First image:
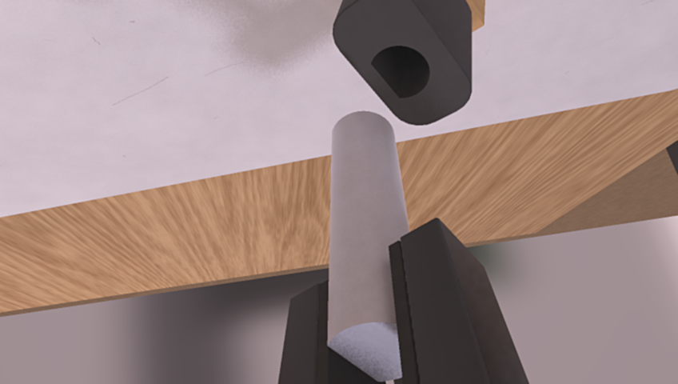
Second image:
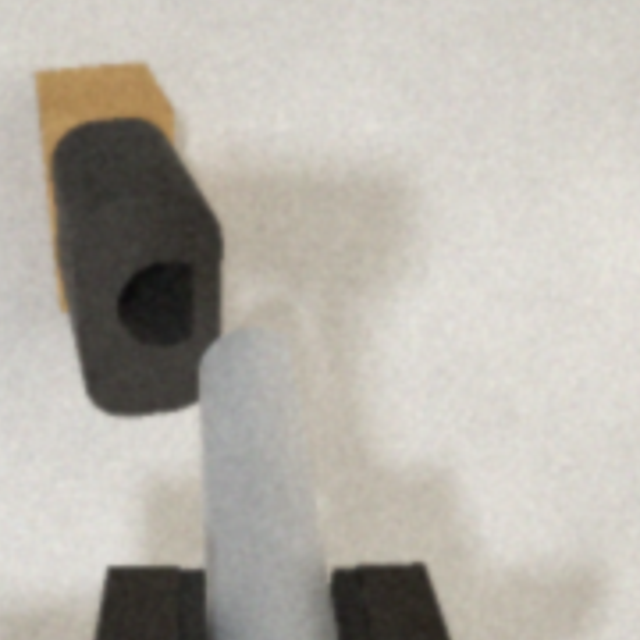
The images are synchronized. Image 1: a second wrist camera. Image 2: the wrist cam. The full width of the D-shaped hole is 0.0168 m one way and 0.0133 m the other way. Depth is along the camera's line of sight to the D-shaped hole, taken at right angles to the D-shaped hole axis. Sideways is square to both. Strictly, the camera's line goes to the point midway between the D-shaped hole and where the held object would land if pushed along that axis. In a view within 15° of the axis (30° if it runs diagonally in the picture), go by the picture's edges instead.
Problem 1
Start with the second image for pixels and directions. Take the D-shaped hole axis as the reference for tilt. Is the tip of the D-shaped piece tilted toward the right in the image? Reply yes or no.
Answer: yes
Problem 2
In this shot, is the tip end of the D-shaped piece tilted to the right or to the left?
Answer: It's tilted to the right.
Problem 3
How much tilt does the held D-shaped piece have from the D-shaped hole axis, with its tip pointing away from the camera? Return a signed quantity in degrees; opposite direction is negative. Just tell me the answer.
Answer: 5
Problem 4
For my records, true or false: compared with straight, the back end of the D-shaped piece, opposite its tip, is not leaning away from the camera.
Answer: True
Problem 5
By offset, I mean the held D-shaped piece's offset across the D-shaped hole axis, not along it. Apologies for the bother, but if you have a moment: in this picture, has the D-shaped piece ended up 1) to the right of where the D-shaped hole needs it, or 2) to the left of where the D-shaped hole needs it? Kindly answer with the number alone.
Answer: 1
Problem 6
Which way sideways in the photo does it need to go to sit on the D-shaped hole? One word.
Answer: left
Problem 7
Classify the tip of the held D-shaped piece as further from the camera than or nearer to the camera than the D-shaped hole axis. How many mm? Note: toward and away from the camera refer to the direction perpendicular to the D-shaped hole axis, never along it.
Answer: Further, 3.2 mm
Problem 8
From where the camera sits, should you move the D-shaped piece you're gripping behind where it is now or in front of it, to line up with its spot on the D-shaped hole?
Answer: In front
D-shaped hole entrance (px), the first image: (399, 73)
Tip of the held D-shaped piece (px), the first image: (362, 139)
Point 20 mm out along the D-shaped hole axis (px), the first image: (391, 116)
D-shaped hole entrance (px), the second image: (165, 304)
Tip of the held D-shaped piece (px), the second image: (253, 374)
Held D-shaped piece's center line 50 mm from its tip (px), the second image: (280, 633)
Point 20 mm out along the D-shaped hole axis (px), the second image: (191, 369)
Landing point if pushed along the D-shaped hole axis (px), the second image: (216, 299)
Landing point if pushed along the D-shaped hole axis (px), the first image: (374, 87)
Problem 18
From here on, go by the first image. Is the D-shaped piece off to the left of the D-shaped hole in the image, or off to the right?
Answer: It's off to the left.
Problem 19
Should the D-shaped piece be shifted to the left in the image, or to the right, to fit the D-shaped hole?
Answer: It should be shifted to the right.
